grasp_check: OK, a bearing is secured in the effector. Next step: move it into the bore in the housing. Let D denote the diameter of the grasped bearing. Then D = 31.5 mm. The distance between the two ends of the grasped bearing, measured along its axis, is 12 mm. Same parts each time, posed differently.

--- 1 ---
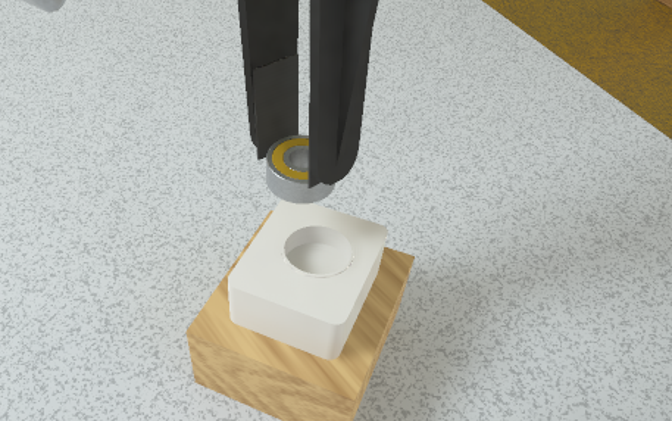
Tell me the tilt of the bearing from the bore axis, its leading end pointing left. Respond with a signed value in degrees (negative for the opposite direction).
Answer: 1.6

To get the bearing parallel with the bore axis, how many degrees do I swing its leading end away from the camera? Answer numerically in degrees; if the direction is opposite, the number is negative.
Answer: -4.1

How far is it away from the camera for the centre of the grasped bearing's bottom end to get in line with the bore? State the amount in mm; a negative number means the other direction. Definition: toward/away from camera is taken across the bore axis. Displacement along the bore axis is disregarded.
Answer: -13.5

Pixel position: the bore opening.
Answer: [317, 249]

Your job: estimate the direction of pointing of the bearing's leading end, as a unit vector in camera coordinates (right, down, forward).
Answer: [-0.01, 0.57, 0.82]

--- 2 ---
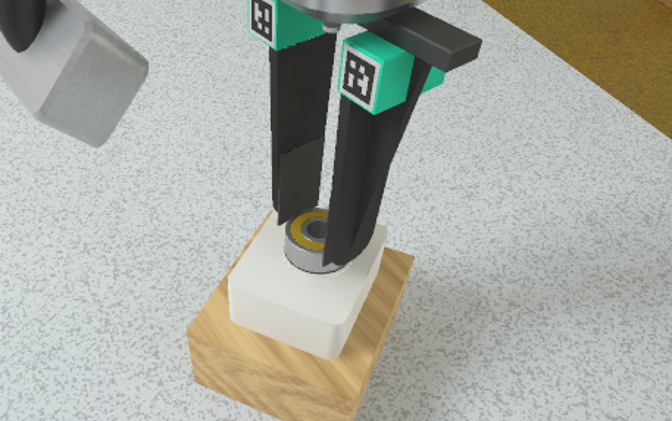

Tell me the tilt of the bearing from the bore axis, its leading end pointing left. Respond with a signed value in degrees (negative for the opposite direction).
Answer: -1.2

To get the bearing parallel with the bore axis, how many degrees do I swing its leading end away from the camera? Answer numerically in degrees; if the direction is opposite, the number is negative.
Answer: 1.7

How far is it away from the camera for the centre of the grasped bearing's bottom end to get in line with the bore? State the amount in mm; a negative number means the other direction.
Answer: 0.2

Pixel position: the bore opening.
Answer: [317, 249]

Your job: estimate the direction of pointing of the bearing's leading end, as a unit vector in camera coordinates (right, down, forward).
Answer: [0.02, 0.66, 0.75]

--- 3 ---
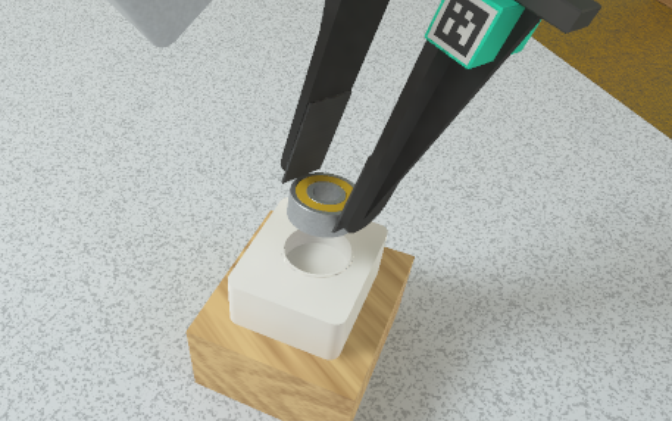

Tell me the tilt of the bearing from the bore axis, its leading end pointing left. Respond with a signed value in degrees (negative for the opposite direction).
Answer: 3.8

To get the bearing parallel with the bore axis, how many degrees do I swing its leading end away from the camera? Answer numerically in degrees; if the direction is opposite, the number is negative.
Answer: 5.3

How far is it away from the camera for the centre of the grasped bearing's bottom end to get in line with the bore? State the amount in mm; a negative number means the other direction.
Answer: 0.0

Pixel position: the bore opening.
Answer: [317, 249]

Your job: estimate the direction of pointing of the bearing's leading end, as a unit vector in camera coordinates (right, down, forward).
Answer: [-0.07, 0.69, 0.72]

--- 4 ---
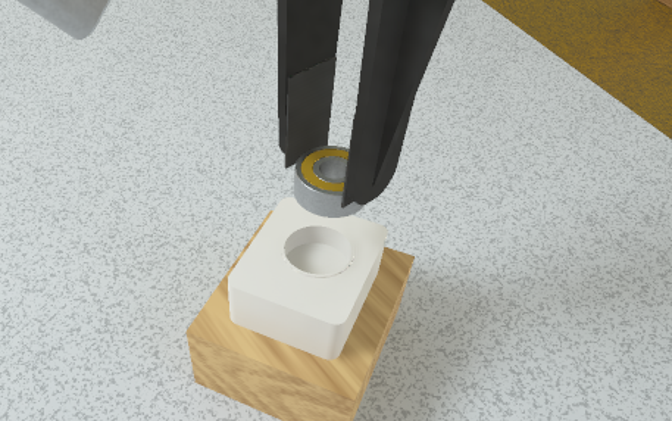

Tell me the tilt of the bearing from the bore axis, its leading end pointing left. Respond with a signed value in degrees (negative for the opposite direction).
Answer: 0.9

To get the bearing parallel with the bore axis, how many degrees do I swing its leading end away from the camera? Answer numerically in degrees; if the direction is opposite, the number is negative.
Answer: -1.0

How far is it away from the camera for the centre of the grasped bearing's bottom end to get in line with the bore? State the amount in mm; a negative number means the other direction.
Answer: 2.0

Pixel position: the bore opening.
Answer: [317, 249]

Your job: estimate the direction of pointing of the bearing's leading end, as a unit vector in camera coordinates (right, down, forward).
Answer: [-0.01, 0.62, 0.79]
